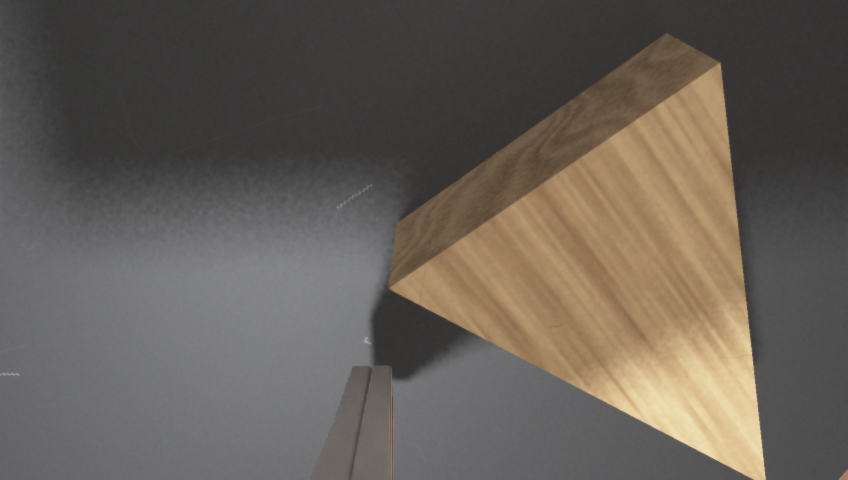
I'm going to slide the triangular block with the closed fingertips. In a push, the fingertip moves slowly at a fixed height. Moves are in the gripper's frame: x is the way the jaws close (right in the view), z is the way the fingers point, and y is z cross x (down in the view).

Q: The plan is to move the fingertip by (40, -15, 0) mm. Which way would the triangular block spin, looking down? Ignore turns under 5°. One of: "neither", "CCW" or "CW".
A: CCW
